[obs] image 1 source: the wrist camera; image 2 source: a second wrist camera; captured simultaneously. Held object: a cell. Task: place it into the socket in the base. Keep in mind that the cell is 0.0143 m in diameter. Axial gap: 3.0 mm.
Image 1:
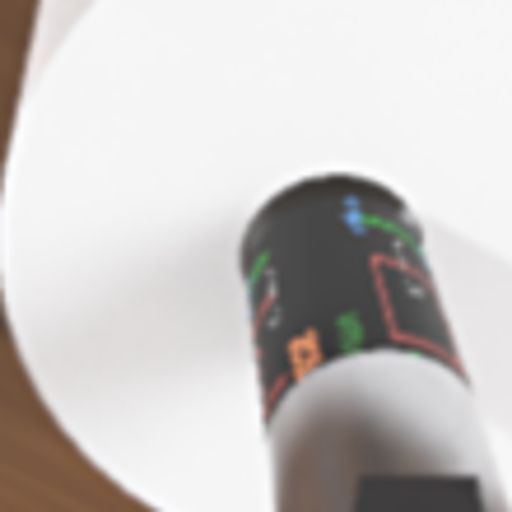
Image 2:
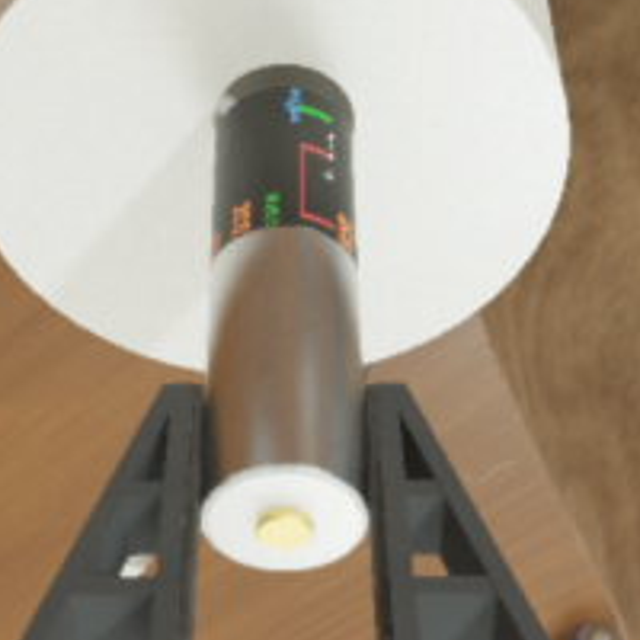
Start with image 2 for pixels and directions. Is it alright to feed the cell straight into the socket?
Yes. It's lined up and straight, so guide it straight in.
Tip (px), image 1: (337, 276)
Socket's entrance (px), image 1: (333, 256)
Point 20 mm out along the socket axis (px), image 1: (366, 404)
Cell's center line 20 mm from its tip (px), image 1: (372, 432)
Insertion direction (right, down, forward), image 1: [-0.17, -0.57, 0.80]
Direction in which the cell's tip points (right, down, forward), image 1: [-0.17, -0.57, 0.80]
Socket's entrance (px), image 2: (284, 122)
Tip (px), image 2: (283, 140)
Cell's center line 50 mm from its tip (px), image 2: (284, 522)
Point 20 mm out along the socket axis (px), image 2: (284, 253)
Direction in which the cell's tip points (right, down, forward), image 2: [-0.01, -0.77, 0.64]
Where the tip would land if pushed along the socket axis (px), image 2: (283, 122)
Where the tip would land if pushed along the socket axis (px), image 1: (332, 257)
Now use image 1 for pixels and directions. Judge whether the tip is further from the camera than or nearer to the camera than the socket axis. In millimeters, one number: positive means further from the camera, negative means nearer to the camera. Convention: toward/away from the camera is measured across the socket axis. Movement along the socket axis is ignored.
+0.1
